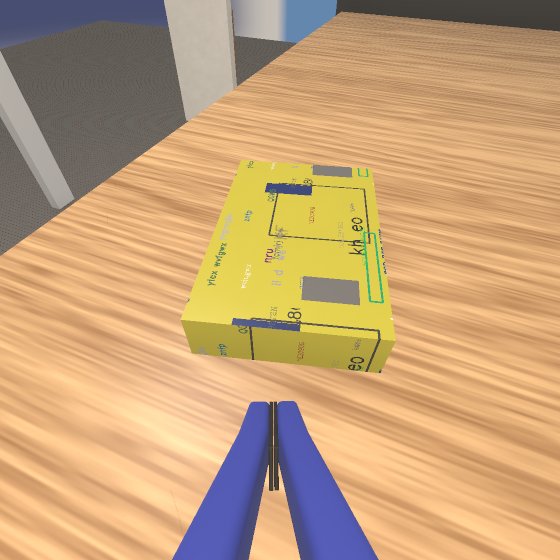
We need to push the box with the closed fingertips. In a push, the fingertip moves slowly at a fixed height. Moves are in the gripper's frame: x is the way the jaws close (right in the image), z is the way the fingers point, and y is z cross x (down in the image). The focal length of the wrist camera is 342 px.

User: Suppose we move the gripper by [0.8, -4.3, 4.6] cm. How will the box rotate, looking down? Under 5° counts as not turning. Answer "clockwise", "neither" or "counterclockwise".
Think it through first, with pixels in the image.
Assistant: The push goes from [273, 418] to [288, 286].
In the image, it goes mostly up.
The center of mass is at [297, 245]. Projected to the push's height, it's at [297, 235].
The push's line passes through the center of mass.
Pushing up, through the center of mass, slides it with almost no turn.
Answer: neither
